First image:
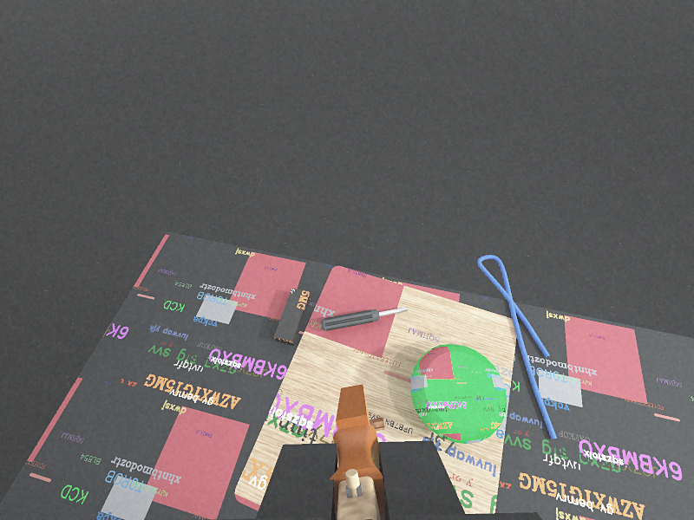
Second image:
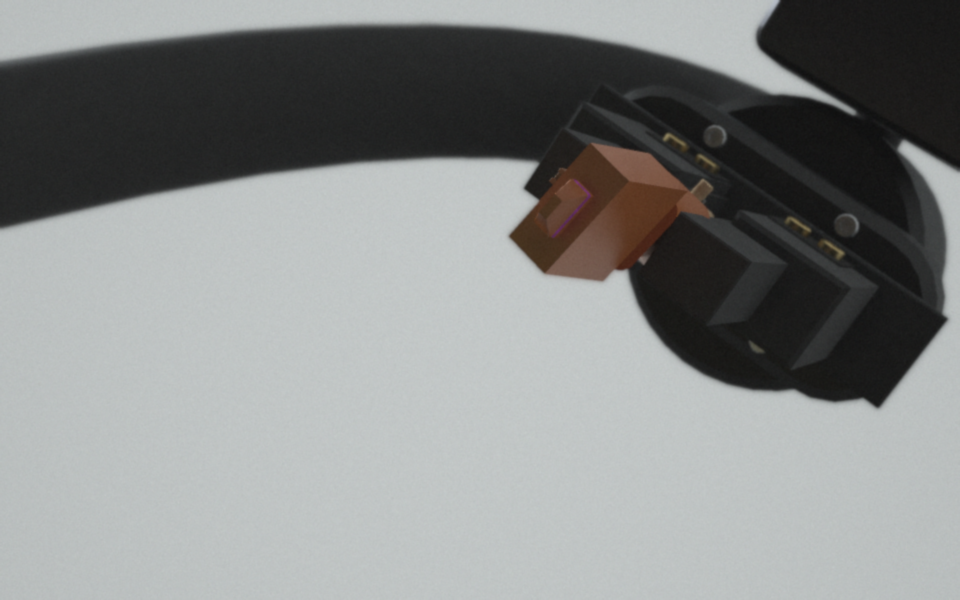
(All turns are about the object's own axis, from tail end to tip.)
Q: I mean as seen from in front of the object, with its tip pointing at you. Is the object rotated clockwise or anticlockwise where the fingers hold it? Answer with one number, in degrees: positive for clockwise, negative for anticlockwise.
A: 9
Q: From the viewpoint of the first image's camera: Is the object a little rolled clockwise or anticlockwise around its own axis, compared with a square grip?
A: anticlockwise
